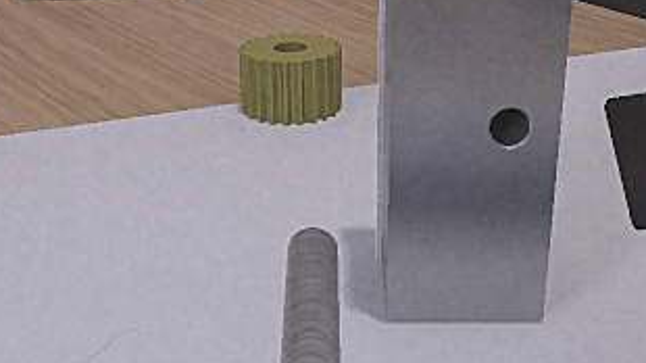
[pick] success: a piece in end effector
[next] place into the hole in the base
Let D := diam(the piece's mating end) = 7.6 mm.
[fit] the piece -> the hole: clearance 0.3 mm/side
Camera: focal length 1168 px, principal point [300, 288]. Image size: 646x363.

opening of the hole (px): [510, 128]
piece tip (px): [312, 250]
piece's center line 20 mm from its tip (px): [311, 313]
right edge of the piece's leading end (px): [337, 246]
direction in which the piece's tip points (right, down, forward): [0.02, -0.46, 0.89]
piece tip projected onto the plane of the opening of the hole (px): [318, 90]
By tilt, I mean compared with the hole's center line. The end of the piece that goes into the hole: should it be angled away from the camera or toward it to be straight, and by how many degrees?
Toward the camera, 2°
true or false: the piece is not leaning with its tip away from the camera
false
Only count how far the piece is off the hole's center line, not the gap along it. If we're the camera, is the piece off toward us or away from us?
toward us
